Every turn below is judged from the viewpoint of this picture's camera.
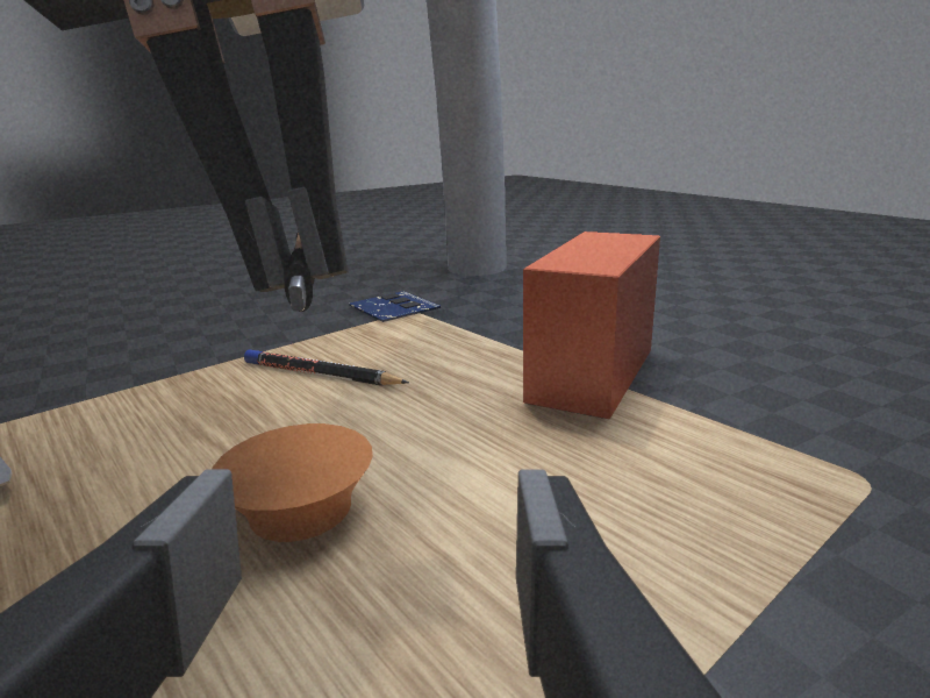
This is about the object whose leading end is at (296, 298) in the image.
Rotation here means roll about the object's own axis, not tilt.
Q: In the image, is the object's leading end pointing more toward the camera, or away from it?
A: Toward

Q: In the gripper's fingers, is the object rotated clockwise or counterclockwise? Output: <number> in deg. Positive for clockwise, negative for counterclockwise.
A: 9
